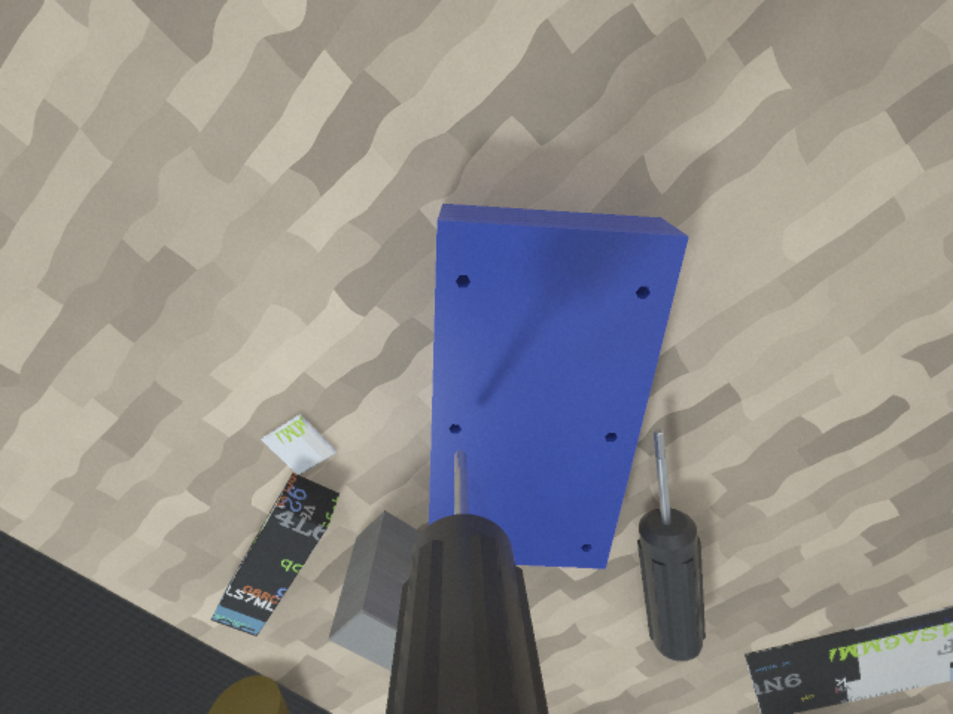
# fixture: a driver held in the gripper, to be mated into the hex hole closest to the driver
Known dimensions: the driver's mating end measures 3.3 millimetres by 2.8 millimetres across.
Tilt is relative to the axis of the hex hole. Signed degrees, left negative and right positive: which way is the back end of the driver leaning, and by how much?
+2°

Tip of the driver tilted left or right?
Left

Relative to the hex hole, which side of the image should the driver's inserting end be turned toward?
Right

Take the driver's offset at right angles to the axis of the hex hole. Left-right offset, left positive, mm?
-2 mm

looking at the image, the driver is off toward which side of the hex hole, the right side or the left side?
the right side

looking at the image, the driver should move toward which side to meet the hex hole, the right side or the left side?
the left side

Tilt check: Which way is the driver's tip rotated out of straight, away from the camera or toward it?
The tip is rotated 11° away from the camera.

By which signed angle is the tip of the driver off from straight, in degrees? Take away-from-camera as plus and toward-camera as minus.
+11°
